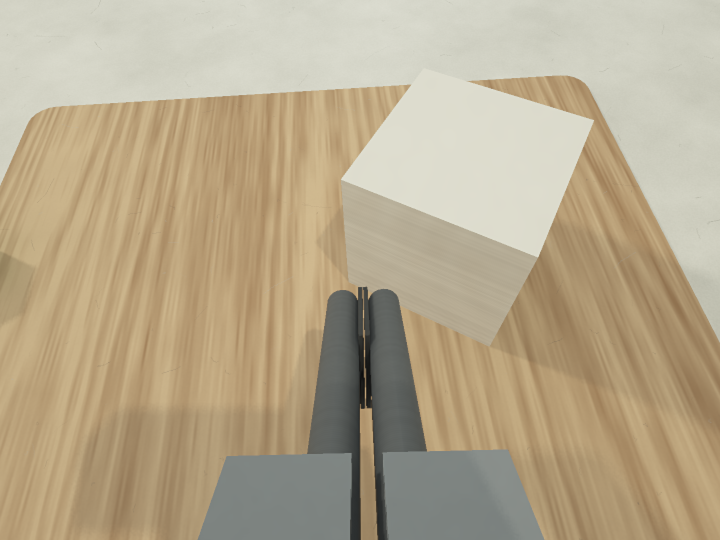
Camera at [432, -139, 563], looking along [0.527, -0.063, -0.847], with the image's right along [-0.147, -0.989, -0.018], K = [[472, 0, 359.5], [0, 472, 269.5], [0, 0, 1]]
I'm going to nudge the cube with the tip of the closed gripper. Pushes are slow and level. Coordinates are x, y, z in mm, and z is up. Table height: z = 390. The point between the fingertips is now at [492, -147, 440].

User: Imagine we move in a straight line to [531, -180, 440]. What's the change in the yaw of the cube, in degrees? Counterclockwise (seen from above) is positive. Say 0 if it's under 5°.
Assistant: 0

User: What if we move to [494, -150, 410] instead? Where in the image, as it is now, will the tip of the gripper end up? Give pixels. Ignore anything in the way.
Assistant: [372, 350]

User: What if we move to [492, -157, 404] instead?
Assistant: [392, 360]
